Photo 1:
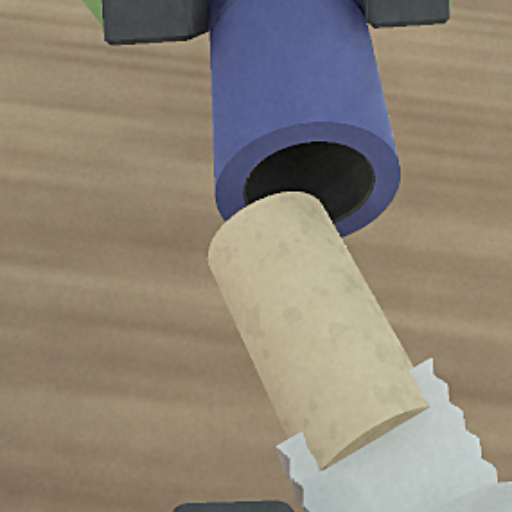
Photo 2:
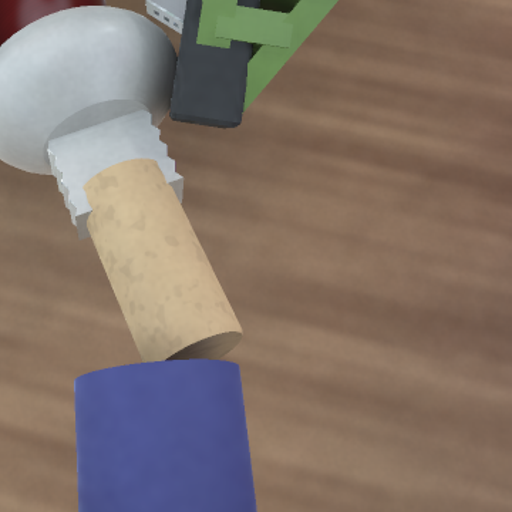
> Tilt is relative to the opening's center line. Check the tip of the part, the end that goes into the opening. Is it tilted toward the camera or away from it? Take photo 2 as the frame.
Toward the camera
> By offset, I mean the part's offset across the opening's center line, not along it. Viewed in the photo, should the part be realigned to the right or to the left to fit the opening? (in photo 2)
Left
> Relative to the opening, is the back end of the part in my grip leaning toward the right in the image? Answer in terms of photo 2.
No
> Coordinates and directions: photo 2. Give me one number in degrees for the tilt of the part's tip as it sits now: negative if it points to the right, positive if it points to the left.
-18°
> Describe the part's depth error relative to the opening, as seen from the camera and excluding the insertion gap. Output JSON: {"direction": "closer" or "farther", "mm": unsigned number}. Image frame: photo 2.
{"direction": "farther", "mm": 2.6}
